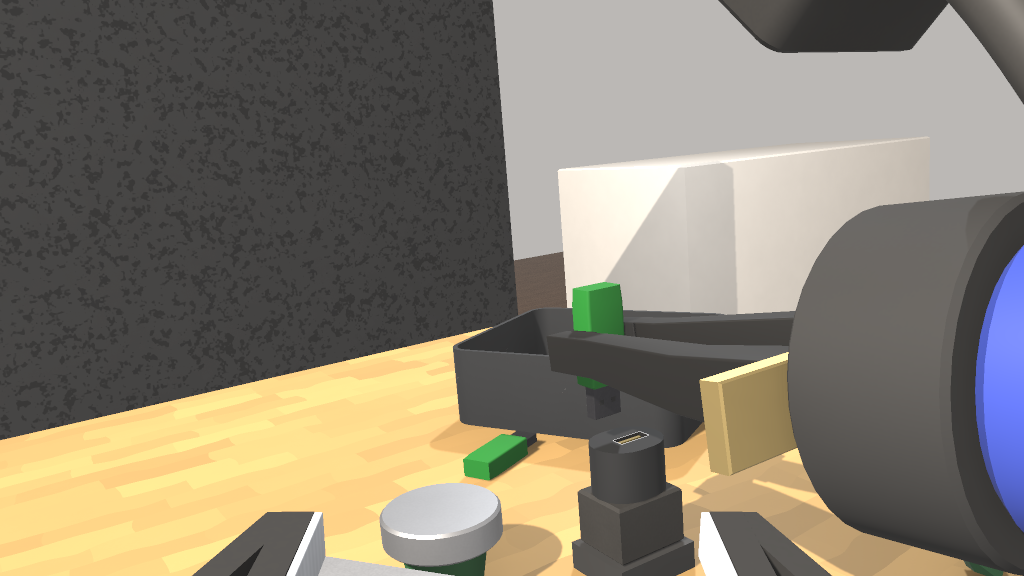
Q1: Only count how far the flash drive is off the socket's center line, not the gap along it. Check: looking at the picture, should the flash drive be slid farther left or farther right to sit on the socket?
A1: Farther right
